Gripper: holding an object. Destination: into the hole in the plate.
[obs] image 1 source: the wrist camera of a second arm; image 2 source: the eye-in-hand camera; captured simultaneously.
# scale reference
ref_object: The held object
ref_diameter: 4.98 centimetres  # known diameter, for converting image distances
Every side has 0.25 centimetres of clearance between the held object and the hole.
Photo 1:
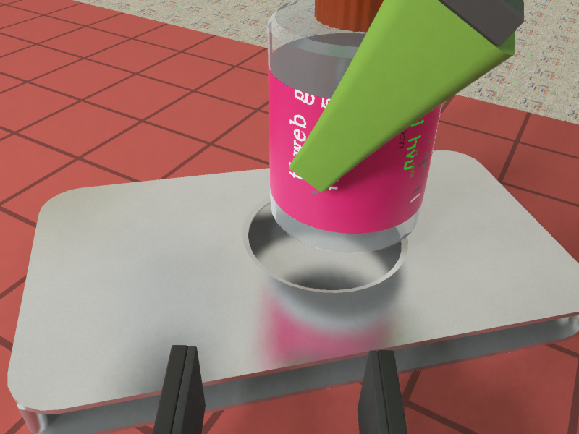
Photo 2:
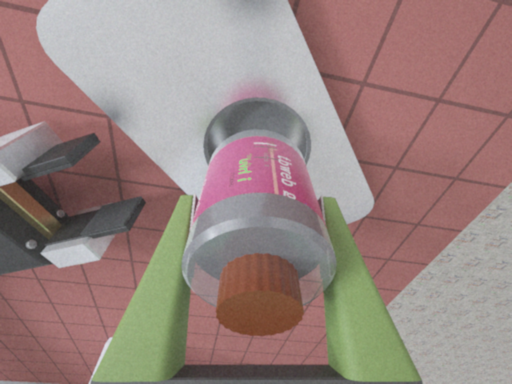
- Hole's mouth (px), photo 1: (325, 232)
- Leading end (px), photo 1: (344, 208)
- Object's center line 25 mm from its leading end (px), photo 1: (349, 143)
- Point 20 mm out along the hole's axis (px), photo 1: (329, 186)
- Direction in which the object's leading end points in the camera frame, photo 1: [-0.01, 0.79, 0.61]
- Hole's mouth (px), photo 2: (257, 151)
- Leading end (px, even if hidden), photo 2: (257, 173)
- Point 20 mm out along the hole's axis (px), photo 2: (257, 172)
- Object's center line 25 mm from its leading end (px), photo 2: (257, 203)
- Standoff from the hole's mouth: 0.013 m
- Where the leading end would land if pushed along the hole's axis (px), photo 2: (256, 160)
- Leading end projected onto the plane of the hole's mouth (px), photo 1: (340, 236)
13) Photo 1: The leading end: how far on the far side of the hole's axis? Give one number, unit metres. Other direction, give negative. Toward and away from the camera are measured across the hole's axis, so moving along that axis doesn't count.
-0.001
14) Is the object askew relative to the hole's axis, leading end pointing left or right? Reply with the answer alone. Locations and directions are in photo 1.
Right
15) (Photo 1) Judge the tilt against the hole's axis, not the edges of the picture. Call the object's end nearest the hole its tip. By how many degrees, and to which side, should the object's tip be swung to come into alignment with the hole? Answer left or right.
1.7 degrees, left
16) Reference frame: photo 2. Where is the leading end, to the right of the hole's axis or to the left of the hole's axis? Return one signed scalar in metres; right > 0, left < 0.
0.000
